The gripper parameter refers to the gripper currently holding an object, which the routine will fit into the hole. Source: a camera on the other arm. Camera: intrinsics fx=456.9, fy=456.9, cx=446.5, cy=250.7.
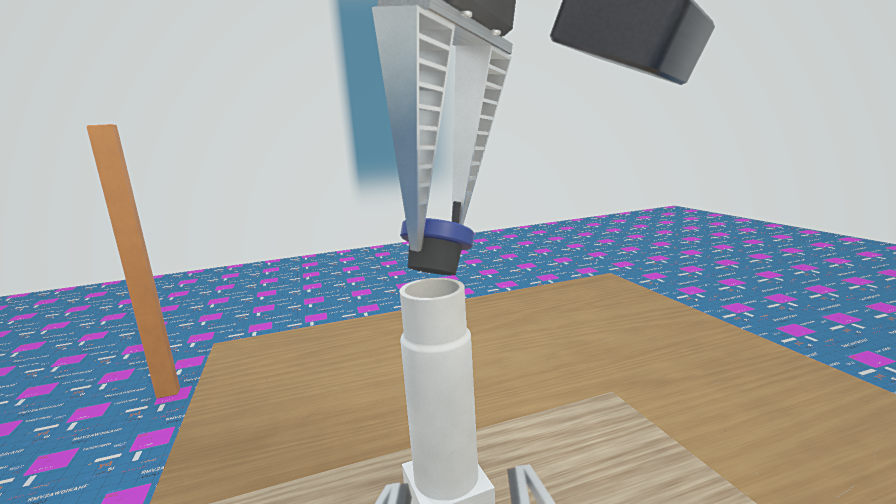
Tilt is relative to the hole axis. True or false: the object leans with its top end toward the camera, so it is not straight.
False
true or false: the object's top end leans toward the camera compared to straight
false
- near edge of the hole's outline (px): (432, 297)
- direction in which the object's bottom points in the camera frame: [-0.15, 0.98, -0.15]
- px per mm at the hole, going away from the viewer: 0.6
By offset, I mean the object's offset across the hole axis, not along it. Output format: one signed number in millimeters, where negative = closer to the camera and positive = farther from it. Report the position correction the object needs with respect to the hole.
-4.2
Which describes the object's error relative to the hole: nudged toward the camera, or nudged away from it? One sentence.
It's nudged away from the camera.
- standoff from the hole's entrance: 7.8 mm
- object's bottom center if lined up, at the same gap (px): (430, 273)
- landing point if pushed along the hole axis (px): (432, 285)
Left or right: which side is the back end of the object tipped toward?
Right
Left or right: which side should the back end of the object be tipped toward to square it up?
Left
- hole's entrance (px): (432, 288)
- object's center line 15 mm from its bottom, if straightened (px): (429, 243)
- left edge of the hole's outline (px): (404, 290)
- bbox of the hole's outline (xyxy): [404, 279, 459, 298]
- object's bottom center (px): (431, 271)
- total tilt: 27°
